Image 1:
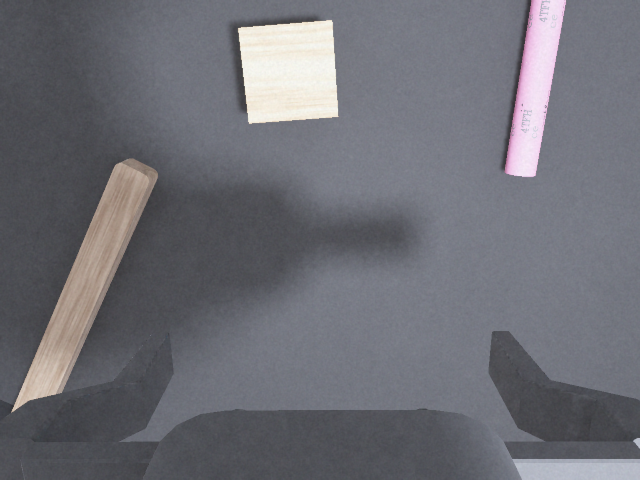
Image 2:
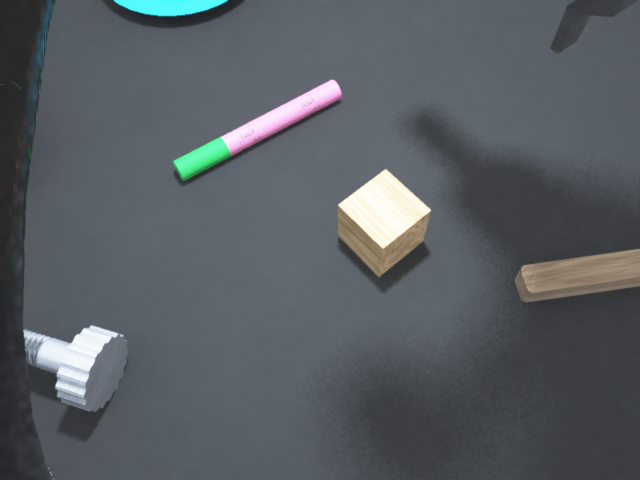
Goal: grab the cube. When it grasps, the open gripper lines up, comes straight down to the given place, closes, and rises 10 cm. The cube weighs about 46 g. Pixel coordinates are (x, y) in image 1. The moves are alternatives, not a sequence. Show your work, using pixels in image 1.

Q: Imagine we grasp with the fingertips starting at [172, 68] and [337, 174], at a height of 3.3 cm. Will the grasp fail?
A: Way in: clear.
The fingers overlap it by 0.9 cm from their tips.
They meet a corner or a slope.
That's too steep for friction to hold.
Answer: Yes.

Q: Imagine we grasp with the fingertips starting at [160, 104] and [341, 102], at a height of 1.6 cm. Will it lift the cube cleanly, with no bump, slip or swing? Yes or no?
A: Way in: clear.
The fingers overlap it by 2.6 cm from their tips.
Width at the pads: 4.3 cm
Once gripped, the pads press on it about 5° from head-on.
Weight: about 46 g
Center of mass: [292, 73], 1.7 cm horizontally from the middle of where it's gripped
The pads can hold that.
Answer: Yes

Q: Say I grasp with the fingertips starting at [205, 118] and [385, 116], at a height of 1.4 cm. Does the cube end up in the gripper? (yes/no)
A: Way in: clear.
The fingers overlap it by 2.8 cm from their tips.
Width at the pads: 4.2 cm
Once gripped, the pads press on it head-on.
Weight: about 46 g
Center of mass: [292, 73], 2.0 cm horizontally from the middle of where it's gripped
The pads can hold that.
Answer: yes
